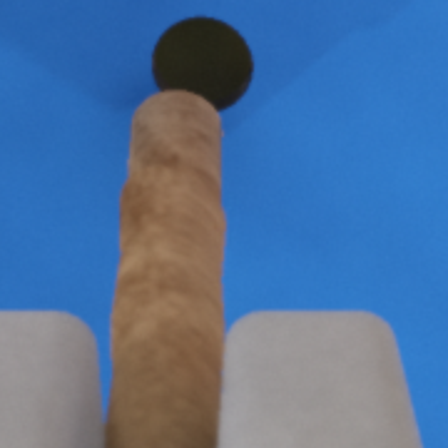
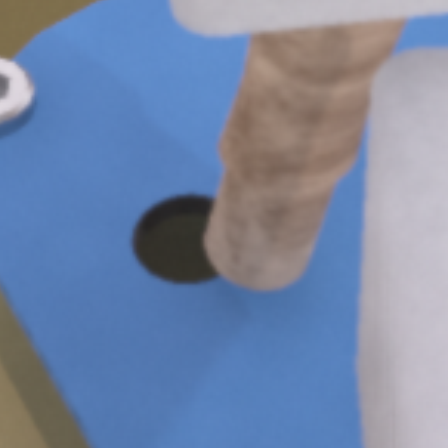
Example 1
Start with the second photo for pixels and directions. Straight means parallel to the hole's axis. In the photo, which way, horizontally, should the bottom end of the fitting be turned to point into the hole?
Right

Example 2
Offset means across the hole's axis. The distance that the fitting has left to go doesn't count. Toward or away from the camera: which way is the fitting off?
Toward the camera

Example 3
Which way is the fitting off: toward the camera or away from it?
Toward the camera, 2.0 mm.

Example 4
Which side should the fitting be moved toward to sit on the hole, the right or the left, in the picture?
left
